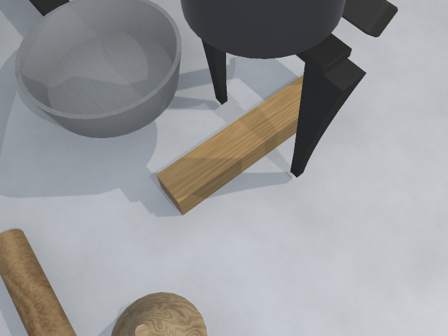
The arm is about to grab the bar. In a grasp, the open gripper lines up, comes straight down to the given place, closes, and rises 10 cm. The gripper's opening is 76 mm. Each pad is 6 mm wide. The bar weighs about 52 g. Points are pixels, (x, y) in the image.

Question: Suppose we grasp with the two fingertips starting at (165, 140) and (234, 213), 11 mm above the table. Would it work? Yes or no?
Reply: Yes
